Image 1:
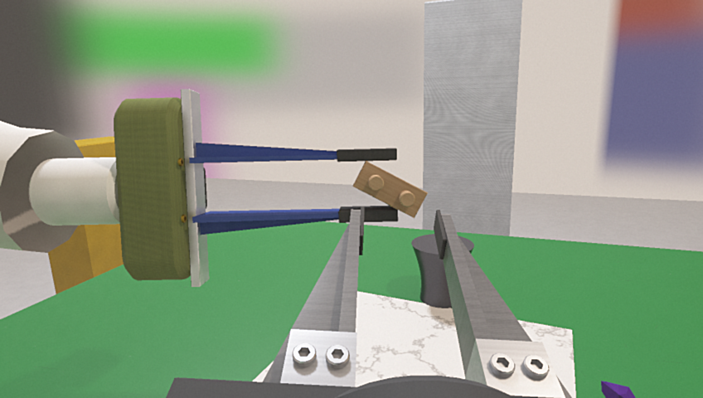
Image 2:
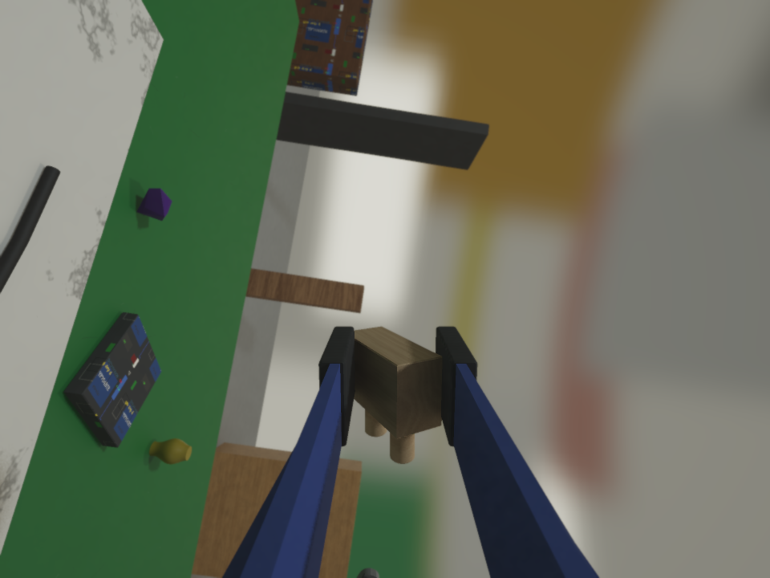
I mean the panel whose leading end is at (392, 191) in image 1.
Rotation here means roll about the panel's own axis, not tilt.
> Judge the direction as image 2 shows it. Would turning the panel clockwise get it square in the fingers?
Yes
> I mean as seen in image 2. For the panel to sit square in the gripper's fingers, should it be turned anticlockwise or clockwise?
Clockwise
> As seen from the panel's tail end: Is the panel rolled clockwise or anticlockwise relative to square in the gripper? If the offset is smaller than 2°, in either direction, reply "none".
Anticlockwise
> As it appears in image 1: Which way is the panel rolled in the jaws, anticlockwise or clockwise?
Clockwise
